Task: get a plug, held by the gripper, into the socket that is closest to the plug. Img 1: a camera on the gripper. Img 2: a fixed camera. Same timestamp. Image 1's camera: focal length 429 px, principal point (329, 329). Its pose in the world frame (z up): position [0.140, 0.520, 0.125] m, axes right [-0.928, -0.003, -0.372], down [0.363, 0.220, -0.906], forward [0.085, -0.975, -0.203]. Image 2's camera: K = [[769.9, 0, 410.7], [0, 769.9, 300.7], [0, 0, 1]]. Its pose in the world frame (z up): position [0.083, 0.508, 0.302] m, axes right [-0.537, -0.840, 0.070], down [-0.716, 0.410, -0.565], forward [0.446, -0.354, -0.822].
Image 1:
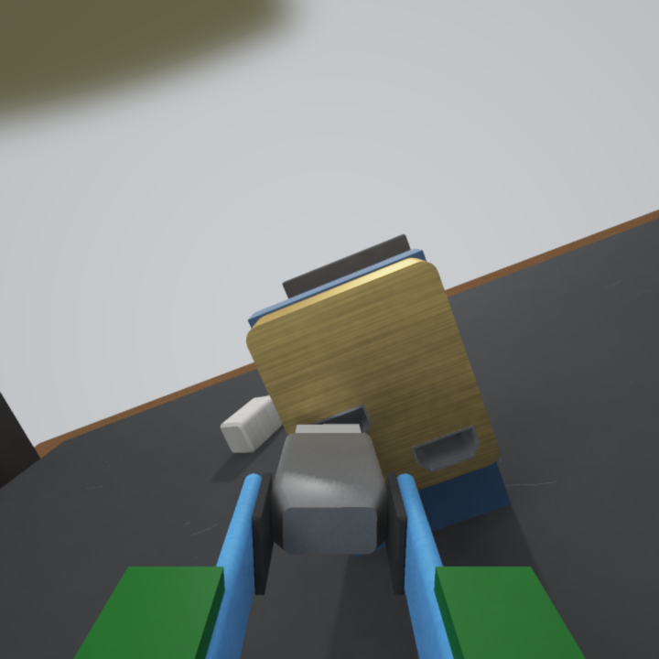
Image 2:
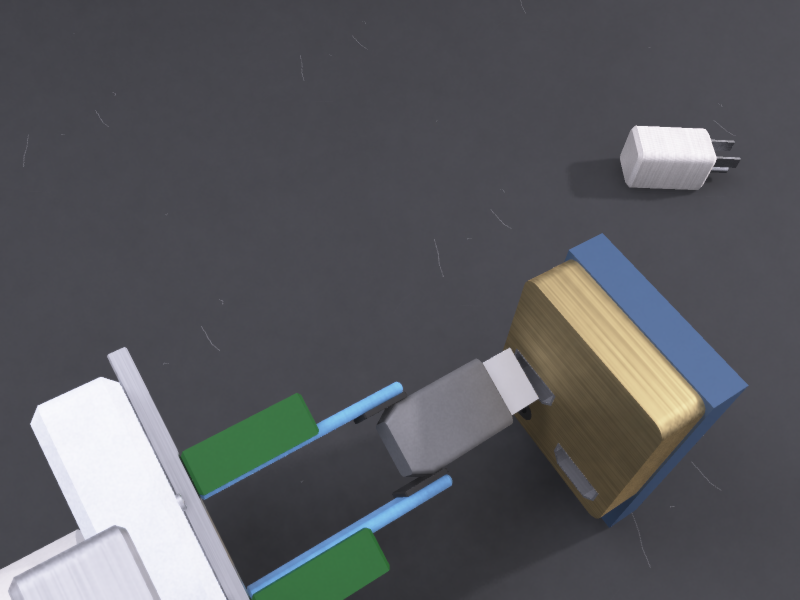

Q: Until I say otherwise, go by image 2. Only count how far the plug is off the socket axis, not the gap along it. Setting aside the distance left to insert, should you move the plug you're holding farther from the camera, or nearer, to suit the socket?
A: Nearer

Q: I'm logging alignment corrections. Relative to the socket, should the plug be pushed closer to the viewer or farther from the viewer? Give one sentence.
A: It should be pushed closer to the viewer.

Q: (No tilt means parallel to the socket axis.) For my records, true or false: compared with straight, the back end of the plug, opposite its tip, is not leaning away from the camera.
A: True

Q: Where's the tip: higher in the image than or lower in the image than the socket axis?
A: higher

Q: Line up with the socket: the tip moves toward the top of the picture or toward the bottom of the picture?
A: down

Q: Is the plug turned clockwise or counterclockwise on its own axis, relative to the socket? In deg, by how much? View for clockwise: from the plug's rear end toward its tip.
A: 21.9 degrees clockwise
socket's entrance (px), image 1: (339, 430)
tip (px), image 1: (328, 438)
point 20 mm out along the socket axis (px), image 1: (340, 461)
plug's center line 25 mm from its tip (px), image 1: (328, 469)
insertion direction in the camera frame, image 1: [0.00, -0.22, 0.98]
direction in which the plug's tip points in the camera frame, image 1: [-0.01, -0.08, 1.00]
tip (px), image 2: (518, 375)
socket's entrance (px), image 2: (532, 379)
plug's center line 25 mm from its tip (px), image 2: (465, 407)
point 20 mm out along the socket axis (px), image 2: (487, 405)
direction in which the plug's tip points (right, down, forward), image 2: [0.79, -0.38, 0.48]
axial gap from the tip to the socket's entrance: 3.6 mm
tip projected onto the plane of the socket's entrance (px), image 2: (526, 371)
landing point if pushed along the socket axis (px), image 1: (328, 433)

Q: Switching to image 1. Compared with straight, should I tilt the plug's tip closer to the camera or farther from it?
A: Closer to the camera.

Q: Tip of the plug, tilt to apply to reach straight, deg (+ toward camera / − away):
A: 8.0°

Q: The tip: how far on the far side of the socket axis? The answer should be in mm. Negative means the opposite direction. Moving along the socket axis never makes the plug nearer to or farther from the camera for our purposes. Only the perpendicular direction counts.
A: 1.0

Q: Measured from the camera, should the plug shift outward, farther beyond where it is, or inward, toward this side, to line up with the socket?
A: Inward
